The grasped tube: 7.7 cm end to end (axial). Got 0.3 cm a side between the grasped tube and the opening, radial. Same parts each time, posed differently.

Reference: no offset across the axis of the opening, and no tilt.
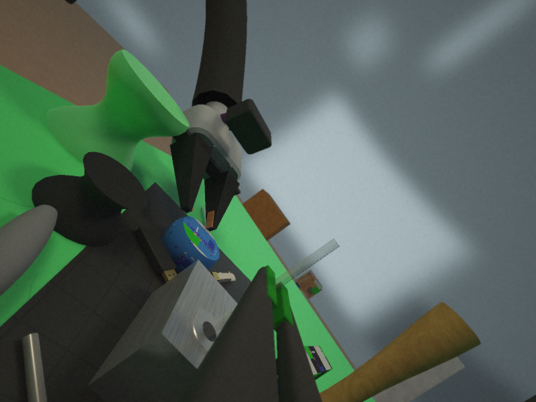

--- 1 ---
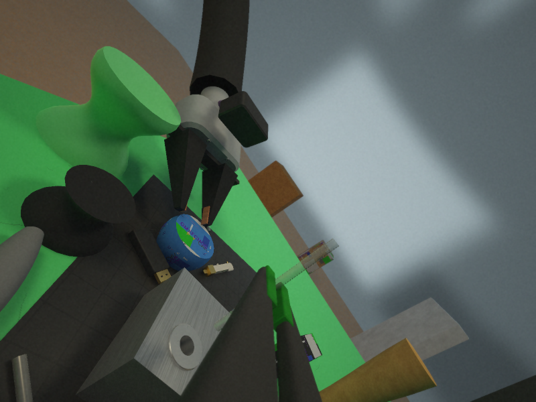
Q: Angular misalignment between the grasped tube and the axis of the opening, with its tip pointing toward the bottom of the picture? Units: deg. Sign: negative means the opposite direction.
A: 4
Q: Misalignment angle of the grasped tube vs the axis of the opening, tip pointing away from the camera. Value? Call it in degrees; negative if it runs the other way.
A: -4

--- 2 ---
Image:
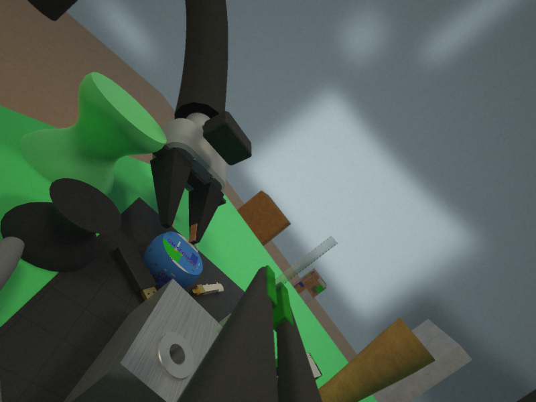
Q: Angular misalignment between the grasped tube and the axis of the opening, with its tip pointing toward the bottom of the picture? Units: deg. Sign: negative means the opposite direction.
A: 0
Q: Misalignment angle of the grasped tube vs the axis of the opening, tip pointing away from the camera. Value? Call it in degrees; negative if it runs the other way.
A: 0
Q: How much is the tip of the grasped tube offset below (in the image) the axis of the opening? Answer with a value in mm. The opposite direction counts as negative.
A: 2.7

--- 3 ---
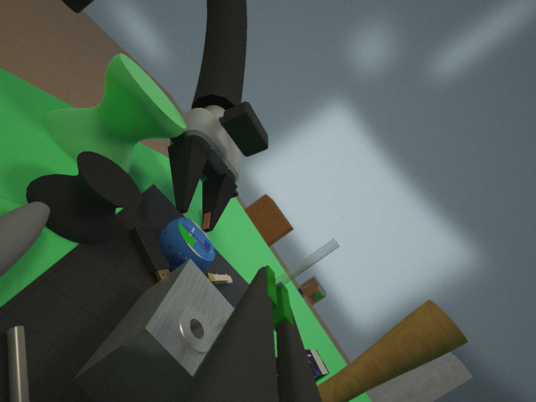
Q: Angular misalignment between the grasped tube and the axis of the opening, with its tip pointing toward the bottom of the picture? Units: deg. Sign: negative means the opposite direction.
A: 0
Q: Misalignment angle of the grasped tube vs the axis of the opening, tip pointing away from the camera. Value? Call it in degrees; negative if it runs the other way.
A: 0
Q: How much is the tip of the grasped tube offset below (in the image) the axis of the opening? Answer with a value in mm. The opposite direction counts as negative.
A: 4.7

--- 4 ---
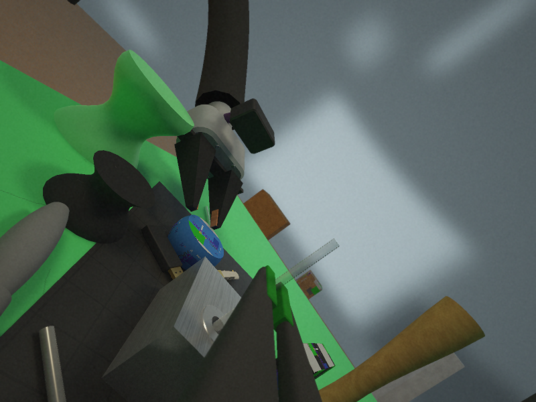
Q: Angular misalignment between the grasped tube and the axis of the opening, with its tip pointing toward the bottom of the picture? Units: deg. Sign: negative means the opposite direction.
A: 0
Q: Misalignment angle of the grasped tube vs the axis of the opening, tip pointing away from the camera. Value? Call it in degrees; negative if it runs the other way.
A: 0

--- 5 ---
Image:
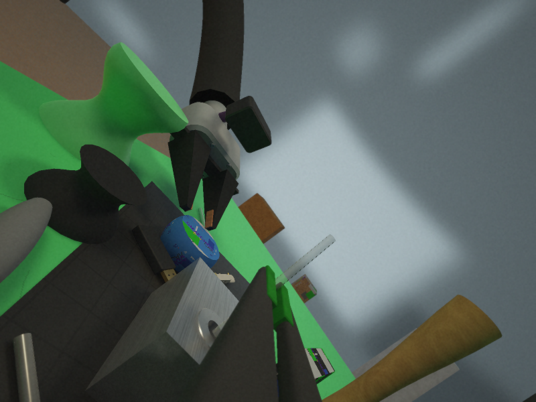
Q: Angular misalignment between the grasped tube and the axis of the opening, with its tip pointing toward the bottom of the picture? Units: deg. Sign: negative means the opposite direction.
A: 4
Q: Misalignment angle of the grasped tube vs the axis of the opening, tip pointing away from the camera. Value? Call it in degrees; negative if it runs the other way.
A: -15
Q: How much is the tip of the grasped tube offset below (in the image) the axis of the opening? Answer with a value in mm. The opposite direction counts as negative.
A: 1.7

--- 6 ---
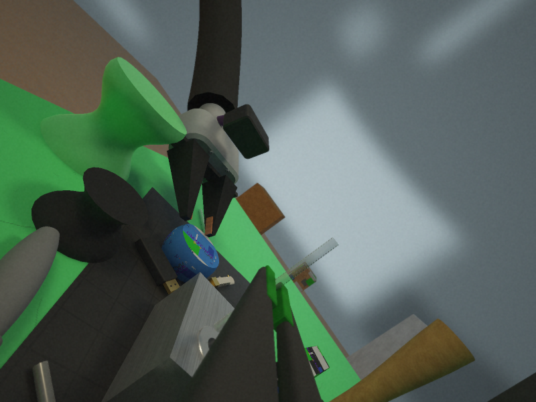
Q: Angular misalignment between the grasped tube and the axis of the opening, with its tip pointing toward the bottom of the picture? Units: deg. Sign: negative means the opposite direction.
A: 1
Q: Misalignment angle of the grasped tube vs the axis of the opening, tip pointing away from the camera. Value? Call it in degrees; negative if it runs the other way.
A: 0
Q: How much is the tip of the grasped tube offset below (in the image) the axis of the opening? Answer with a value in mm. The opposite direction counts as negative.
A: -7.6

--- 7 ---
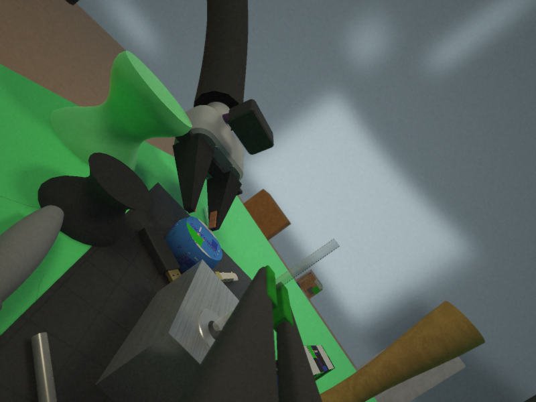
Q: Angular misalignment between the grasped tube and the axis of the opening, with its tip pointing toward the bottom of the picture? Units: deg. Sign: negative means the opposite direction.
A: 0
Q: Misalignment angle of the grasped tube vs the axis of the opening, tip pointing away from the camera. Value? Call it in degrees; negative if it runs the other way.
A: 0
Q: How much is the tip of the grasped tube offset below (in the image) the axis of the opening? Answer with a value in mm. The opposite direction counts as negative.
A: -1.3
